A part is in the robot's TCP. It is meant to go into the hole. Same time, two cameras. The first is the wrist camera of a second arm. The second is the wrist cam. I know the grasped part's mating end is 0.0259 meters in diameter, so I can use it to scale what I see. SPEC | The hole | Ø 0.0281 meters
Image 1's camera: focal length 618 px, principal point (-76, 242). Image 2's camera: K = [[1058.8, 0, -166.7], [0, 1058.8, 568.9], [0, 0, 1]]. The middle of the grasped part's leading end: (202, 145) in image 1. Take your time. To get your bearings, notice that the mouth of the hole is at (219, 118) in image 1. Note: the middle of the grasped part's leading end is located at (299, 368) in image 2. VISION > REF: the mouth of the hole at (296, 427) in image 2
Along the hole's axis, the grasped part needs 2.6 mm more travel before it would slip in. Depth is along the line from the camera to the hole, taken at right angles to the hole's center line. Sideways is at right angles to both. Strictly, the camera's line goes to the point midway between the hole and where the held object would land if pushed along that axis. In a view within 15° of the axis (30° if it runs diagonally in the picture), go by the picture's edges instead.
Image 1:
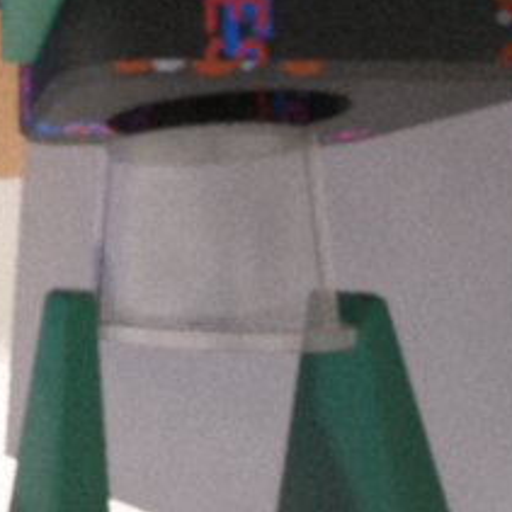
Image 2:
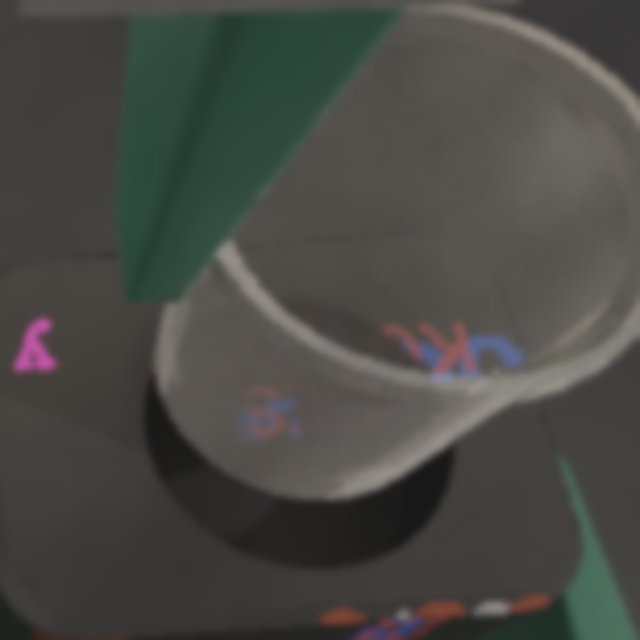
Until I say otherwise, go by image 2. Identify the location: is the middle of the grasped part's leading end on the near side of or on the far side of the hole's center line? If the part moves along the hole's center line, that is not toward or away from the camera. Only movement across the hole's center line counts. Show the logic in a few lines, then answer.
Image 2: leading end at (299, 368), hole at (296, 427)
Image 1: leading end at (202, 145), hole at (219, 118)
Let g be the gap along the axis, d the offset away from image 2's camera, and s the offset to the right in image 2
s ≈ -3.0 mm
In image 2 it looks 4.3 mm out along the axis: 0.57 g + 0.82 d + 0.02 s = 4.3
In image 1 it looks 3.4 mm out along the axis: 0.98 g + 0.08 d - 0.18 s = 3.4
Solving: g = 2.6 mm, d = 3.5 mm
=> far side
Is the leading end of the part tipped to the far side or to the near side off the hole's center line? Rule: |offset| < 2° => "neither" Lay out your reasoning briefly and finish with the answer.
Leading end at (299, 368)
20 mm back along its center line: (400, 229)
If it were straight, that would be at (401, 226)
The difference has a component of 2.7 px to the near side
At about 11.17 px/mm, that's 2.7 / 11.17 = 0.2 mm
Its rear end leans asin(0.2 / 20) = 1° that way, so its leading end points to the far side
=> neither
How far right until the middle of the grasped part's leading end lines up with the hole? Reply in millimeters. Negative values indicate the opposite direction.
3.0
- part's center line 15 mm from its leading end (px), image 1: (203, 257)
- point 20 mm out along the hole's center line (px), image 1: (220, 276)
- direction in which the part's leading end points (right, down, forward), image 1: [0.00, -1.00, 0.03]
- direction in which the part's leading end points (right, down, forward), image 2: [0.04, 0.34, 0.94]
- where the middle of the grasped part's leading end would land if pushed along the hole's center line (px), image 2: (289, 383)
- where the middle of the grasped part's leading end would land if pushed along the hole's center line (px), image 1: (201, 126)
